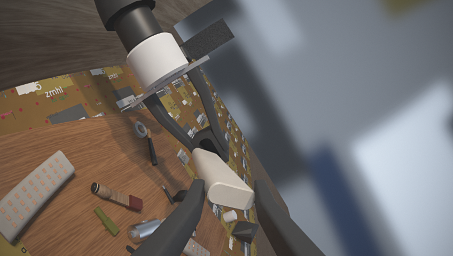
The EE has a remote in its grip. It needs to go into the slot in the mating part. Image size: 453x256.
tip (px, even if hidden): (204, 156)
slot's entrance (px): (209, 151)
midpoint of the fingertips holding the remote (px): (229, 189)
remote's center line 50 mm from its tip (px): (211, 167)
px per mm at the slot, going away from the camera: 0.7
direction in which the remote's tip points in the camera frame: [-0.25, -0.08, 0.97]
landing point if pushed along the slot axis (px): (206, 153)
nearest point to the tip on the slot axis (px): (208, 154)
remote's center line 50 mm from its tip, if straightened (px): (199, 173)
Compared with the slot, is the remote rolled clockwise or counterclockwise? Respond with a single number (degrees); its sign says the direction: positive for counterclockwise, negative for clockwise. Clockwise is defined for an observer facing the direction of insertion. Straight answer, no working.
+39
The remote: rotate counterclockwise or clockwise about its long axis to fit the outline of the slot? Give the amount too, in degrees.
clockwise, 39 degrees
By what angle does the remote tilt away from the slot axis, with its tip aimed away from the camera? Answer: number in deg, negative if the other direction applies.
+12
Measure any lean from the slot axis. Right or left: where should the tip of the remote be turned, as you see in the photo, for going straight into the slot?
right
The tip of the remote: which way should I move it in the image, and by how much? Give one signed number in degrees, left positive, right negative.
-12°
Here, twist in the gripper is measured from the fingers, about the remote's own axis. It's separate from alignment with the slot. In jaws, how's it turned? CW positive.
+20°
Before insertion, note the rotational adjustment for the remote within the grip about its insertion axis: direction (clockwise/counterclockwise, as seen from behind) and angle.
Counterclockwise, 20°
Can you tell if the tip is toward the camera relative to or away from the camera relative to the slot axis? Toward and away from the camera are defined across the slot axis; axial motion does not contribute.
away
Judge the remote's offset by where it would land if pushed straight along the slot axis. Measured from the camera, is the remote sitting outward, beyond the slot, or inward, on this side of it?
Outward
